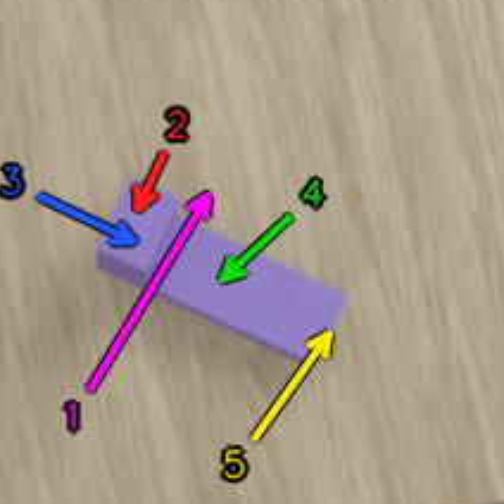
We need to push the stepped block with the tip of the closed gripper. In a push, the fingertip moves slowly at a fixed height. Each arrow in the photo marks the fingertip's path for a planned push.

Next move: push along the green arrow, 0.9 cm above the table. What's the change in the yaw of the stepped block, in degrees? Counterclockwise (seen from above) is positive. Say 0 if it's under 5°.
-19
